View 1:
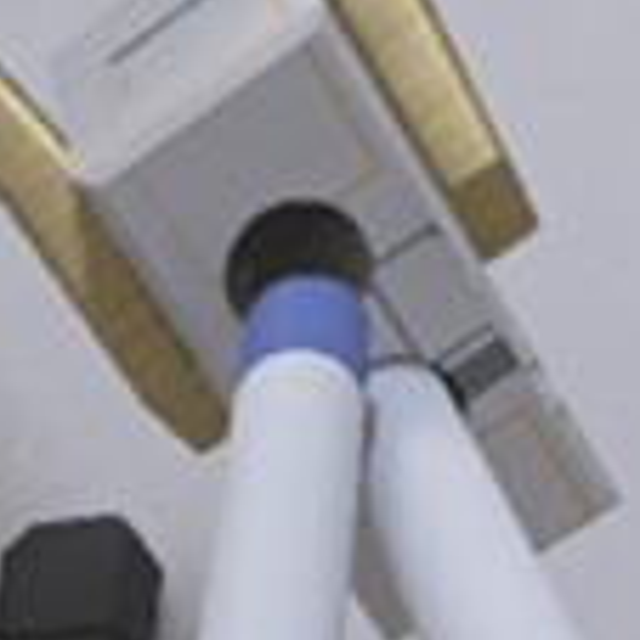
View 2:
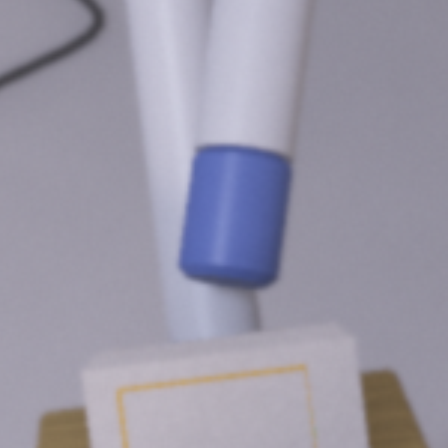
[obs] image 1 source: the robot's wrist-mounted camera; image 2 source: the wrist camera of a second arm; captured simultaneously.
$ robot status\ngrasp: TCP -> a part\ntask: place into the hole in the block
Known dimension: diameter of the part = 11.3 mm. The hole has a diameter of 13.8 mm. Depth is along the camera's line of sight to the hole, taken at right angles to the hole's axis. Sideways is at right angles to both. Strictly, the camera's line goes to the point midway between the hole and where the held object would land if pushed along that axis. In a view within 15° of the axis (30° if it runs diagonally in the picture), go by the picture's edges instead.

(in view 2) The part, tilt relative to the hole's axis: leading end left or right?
Left

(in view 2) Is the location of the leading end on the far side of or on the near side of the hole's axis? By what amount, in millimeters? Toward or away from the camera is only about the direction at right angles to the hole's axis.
Far side, 3 mm

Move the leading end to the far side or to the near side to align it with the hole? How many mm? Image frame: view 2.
Near side, 3 mm

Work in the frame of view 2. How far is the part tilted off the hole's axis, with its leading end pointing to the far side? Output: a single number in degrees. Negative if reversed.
-5

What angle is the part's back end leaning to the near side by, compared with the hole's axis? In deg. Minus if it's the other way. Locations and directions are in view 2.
-5

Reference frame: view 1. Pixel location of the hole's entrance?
[298, 274]

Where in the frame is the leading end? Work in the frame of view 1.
[308, 328]

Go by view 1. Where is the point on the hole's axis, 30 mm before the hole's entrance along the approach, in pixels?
[342, 373]

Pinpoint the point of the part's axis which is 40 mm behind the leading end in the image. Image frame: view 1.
[279, 574]

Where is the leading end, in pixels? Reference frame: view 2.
[226, 282]

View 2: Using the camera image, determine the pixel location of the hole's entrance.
[220, 337]

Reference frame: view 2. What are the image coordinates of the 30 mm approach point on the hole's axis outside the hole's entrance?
[185, 62]

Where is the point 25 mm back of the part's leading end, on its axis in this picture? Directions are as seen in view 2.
[256, 61]

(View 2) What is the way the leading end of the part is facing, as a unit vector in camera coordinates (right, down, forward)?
[-0.14, 0.99, -0.06]

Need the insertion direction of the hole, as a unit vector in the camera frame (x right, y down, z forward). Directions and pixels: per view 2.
[0.13, 0.99, 0.01]

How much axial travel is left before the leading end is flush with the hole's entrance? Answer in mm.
6 mm

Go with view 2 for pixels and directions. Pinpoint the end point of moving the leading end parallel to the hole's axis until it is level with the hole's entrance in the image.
[233, 335]

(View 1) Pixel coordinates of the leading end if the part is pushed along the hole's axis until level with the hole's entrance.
[300, 310]

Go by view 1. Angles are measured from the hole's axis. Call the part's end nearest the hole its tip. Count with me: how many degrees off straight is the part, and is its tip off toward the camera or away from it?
7 degrees, toward the camera.

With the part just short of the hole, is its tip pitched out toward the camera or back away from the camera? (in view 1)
Out toward the camera
